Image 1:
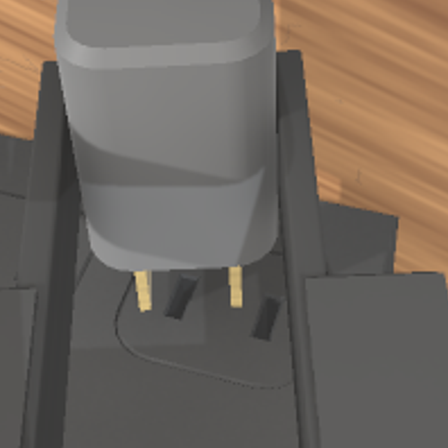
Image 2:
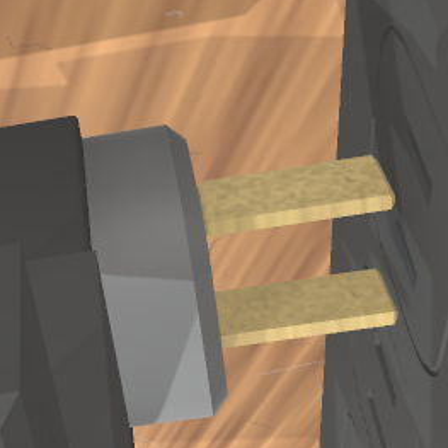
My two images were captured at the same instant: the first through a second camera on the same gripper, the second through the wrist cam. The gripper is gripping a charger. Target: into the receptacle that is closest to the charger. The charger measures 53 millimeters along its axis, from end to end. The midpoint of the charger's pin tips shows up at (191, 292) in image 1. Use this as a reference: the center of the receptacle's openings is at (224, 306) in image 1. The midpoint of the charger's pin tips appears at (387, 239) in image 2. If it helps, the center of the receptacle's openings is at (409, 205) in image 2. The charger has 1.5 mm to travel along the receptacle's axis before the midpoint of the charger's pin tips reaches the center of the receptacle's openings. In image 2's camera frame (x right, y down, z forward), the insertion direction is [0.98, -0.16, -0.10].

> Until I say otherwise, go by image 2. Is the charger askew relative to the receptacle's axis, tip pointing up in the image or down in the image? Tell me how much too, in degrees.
0°
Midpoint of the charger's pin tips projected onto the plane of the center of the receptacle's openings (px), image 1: (191, 298)
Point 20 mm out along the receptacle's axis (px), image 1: (218, 213)
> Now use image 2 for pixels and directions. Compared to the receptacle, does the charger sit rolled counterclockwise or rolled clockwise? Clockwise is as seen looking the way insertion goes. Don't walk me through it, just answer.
Counterclockwise
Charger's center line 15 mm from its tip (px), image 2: (218, 264)
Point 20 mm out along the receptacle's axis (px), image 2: (175, 241)
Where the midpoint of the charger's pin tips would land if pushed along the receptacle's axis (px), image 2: (404, 237)
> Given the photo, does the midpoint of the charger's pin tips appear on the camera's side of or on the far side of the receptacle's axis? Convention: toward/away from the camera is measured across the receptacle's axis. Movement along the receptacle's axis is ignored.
Far side
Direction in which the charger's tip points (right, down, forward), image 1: [0.06, 0.73, 0.69]
